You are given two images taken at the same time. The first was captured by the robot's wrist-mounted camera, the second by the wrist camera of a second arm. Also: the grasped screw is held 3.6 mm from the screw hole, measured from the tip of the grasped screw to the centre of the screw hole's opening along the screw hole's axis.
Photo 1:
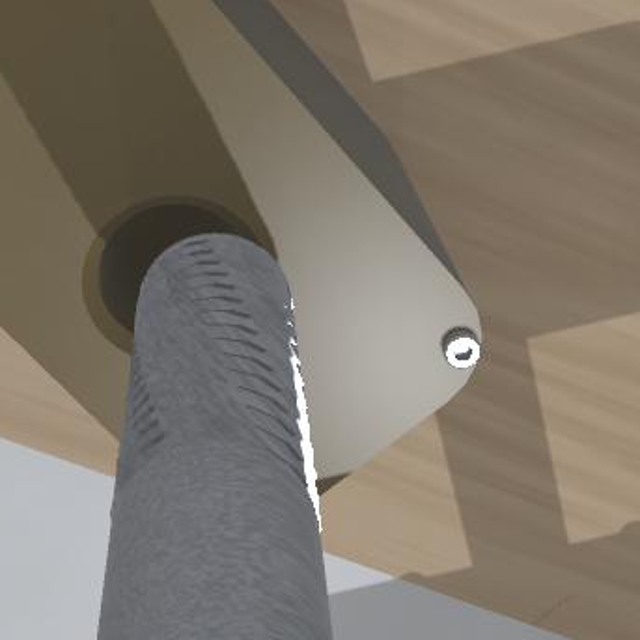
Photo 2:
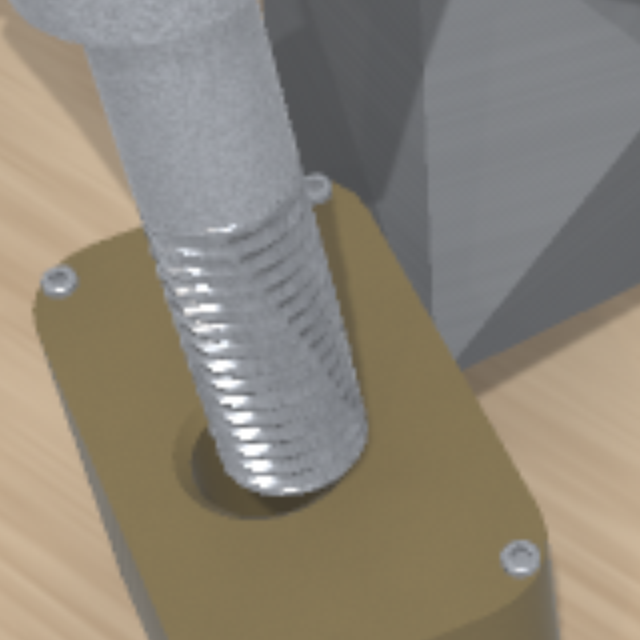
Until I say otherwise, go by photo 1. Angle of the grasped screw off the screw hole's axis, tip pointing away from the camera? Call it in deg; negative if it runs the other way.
1

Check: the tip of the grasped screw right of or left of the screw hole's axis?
Right

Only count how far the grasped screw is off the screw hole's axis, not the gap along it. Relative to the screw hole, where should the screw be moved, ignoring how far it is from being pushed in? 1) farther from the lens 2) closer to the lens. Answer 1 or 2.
2

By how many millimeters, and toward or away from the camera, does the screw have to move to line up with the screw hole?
1.2 mm toward the camera.

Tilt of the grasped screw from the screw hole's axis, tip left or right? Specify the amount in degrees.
3° right
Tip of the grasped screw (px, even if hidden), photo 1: [215, 300]
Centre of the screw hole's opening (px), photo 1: [175, 282]
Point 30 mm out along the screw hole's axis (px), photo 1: [181, 406]
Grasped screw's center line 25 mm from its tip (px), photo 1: [215, 402]
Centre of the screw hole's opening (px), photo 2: [265, 445]
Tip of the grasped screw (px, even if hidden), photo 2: [294, 440]
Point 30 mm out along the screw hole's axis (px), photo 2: [227, 293]
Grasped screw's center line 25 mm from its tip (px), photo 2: [256, 309]
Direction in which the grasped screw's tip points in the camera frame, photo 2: [0.09, 0.67, 0.74]
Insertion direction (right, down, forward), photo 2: [0.05, 0.65, 0.76]
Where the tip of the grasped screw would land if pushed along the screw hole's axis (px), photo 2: [298, 457]
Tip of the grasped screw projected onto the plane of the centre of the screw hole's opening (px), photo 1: [213, 287]

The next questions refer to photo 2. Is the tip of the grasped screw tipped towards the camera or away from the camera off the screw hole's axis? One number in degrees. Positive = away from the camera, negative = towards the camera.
-2

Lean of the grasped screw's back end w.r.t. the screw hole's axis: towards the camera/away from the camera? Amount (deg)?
2° away
